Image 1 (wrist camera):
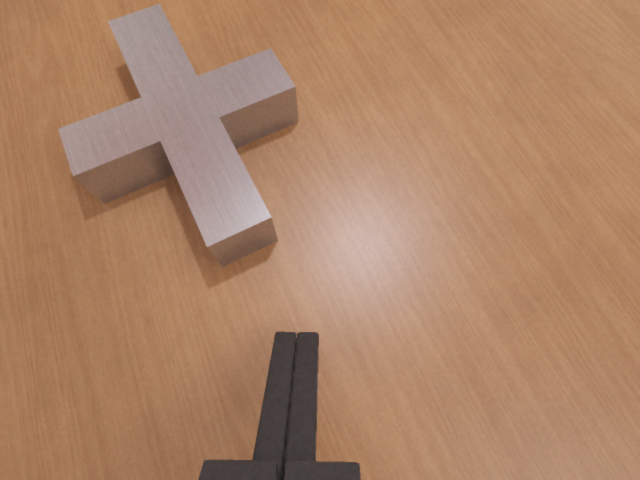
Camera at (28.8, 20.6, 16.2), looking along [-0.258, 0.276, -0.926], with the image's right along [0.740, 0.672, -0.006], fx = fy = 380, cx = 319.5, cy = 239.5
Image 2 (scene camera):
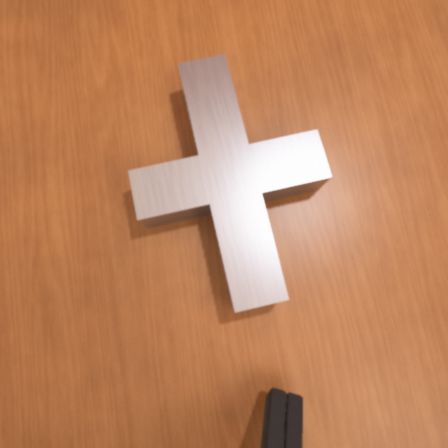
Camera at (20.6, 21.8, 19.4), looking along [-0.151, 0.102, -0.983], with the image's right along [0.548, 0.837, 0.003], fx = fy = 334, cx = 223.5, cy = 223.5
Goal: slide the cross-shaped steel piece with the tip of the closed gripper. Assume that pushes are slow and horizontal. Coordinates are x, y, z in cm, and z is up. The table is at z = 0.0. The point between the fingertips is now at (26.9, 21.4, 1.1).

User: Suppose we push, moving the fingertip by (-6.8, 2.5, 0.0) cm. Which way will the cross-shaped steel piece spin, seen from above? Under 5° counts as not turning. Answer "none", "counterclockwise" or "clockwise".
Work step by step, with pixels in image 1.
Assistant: The push goes from (297, 342) to (225, 195).
In image 1, it goes mostly up.
The center of mass is at (188, 125).
The push's line passes through the center of mass.
Pushing up, through the center of mass, slides it with almost no turn.
Answer: none
